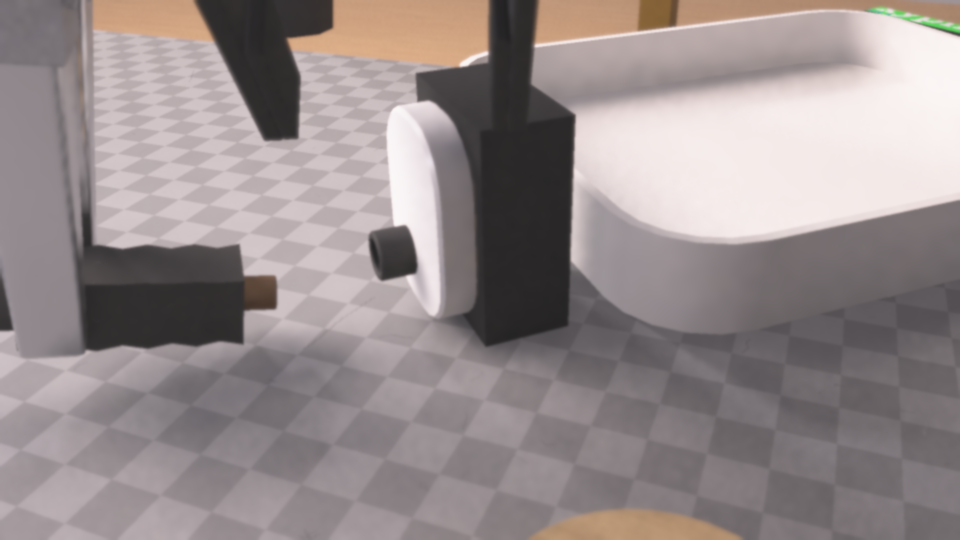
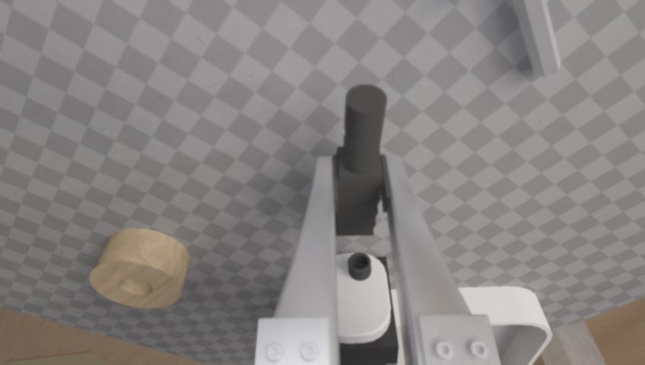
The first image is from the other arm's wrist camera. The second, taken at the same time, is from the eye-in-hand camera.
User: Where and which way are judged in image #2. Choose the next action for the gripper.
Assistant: Swing the gripped component's tail end 4.7° left and 10.0° farther from the camera, pivoting on its tip. Shift the gripped component 1.9 mm right and 2.1 mm closer to the camera. Then guide it straight in.
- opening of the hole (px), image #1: [374, 256]
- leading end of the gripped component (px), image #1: [275, 292]
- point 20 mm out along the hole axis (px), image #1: [274, 277]
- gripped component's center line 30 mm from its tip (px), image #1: [105, 296]
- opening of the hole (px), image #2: [359, 261]
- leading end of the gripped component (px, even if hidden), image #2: [353, 228]
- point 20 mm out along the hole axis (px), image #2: [358, 232]
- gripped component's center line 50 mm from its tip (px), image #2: [361, 147]
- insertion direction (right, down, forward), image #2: [0.09, 0.72, 0.69]
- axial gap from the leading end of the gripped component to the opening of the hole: 20.4 mm
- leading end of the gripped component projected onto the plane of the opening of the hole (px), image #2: [354, 257]
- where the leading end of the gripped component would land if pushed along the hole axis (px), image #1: [378, 270]
